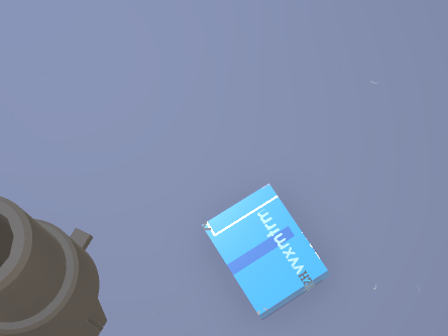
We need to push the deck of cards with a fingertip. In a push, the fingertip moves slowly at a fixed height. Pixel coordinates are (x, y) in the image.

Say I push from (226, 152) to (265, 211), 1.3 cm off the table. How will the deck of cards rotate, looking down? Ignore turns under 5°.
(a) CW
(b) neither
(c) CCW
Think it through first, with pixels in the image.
In the image, it goes mostly down.
The center of mass is at (265, 250).
The push's line passes right of the center of mass.
Pushing down, right of the center of mass, turns it clockwise.
Answer: a
